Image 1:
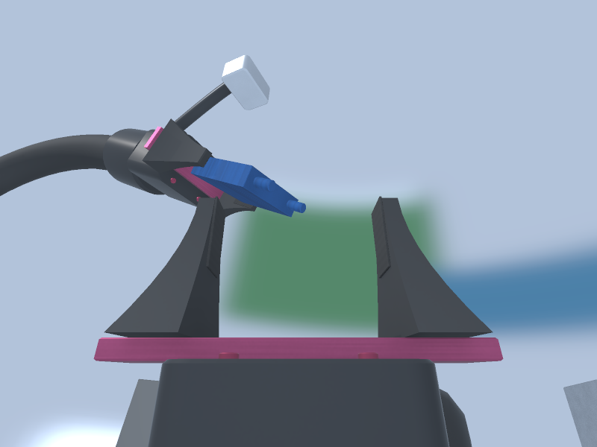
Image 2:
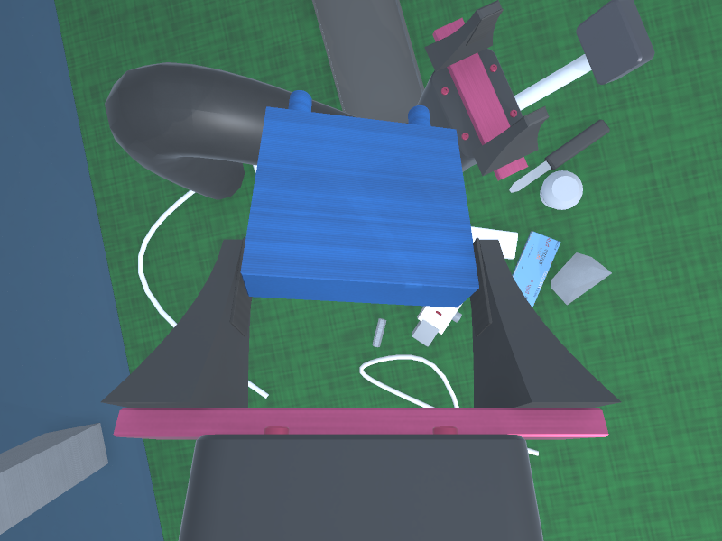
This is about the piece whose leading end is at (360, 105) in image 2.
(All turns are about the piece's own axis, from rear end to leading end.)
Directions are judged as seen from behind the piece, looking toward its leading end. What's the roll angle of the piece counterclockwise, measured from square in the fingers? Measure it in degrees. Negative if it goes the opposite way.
-9
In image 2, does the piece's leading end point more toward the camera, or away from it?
away
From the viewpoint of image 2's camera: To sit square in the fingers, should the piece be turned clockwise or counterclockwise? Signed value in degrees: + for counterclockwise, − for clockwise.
+9
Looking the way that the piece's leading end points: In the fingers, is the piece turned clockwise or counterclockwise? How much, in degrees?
9° clockwise
